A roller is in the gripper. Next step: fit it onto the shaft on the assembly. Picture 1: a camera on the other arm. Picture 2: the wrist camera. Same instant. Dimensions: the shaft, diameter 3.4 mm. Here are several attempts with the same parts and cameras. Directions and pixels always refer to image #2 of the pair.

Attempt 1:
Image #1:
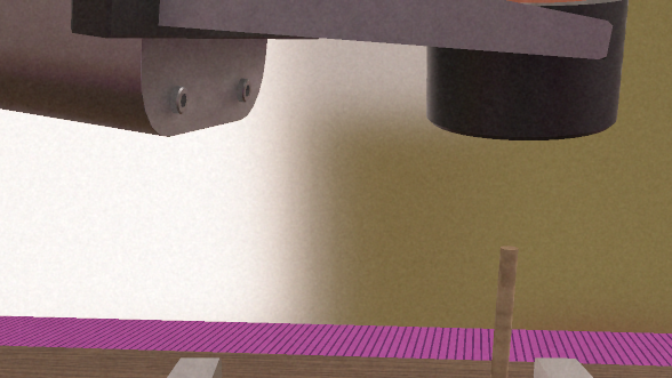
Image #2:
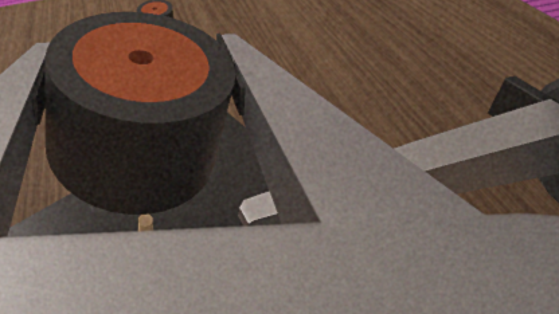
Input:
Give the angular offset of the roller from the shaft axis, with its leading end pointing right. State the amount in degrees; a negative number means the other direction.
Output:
-8
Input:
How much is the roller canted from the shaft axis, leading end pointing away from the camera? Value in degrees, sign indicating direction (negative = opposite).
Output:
+1
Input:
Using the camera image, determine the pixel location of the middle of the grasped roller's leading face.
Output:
(130, 143)
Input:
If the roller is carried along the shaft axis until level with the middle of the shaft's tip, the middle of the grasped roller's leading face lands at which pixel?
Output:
(135, 220)
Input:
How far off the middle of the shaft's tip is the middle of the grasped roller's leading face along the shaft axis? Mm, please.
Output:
24 mm

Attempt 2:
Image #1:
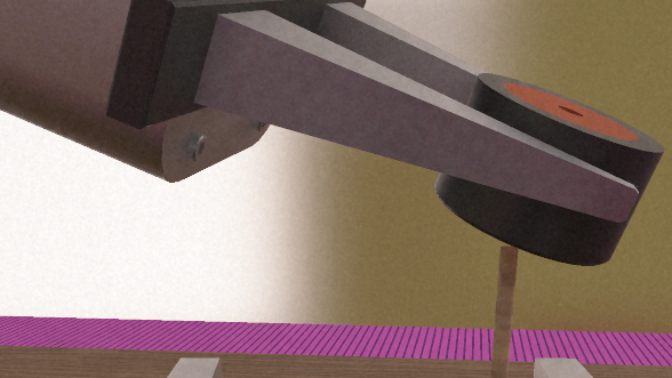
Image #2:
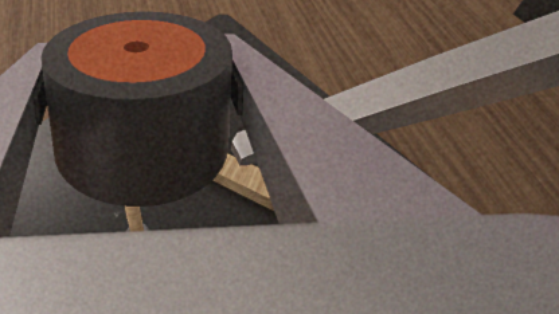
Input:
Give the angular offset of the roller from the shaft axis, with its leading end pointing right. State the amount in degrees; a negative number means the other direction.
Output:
-6
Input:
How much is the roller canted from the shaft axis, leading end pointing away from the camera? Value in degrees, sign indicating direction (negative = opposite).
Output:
-18
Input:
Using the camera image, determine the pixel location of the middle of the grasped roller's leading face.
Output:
(140, 143)
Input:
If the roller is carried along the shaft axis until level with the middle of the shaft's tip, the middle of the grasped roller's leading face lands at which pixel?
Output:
(143, 158)
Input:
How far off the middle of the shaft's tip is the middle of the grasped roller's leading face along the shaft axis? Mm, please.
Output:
6 mm
